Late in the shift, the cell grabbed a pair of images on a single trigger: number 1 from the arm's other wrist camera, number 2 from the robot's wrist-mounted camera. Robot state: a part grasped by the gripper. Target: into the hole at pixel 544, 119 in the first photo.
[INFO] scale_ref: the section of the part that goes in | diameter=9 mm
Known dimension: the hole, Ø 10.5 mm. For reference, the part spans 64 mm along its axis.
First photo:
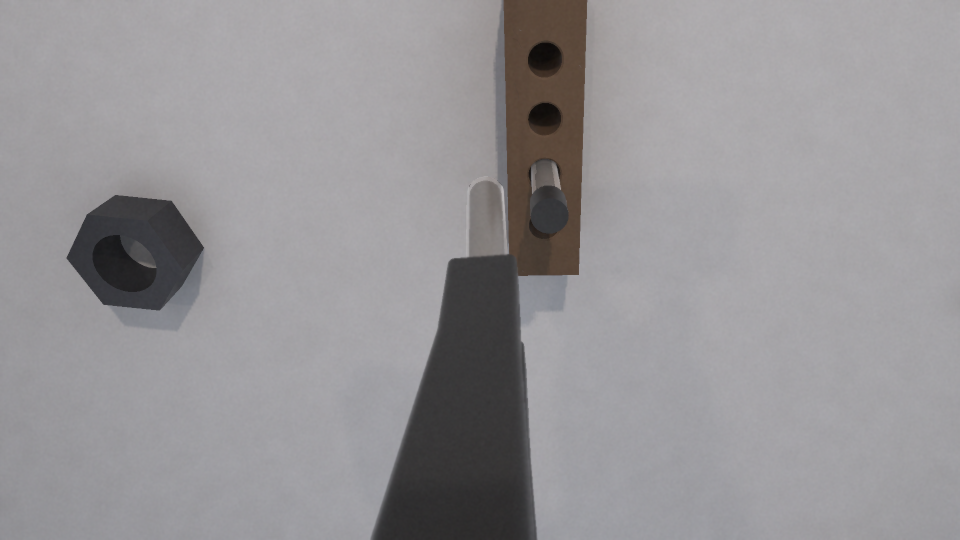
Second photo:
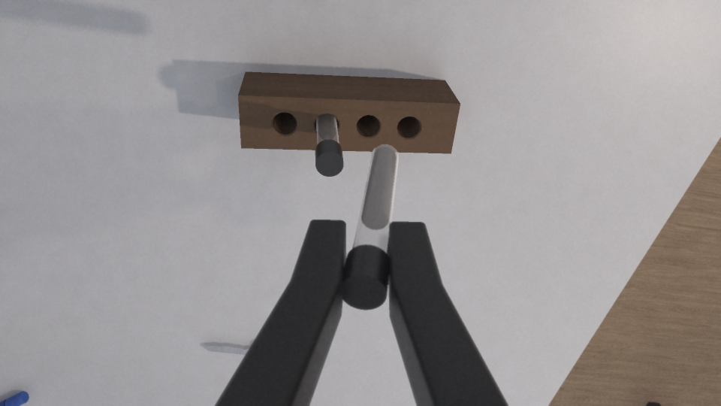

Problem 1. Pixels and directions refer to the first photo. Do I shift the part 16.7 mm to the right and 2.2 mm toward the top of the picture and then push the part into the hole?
No. Tilt the part's rear end 3° to the left and 11° toward the top of the picture, pivoting on its tip. Then make that move, and push it straight in.
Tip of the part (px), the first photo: [485, 190]
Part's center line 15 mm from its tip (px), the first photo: [486, 226]
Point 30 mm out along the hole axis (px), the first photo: [549, 147]
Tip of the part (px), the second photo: [385, 155]
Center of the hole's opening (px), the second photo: [368, 126]
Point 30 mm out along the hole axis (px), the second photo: [375, 158]
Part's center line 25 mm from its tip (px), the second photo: [378, 197]
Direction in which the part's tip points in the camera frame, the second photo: [0.12, -0.56, 0.82]
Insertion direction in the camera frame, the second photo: [-0.09, -0.54, 0.84]
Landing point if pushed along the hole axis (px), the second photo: [367, 90]
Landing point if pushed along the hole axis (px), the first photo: [492, 126]
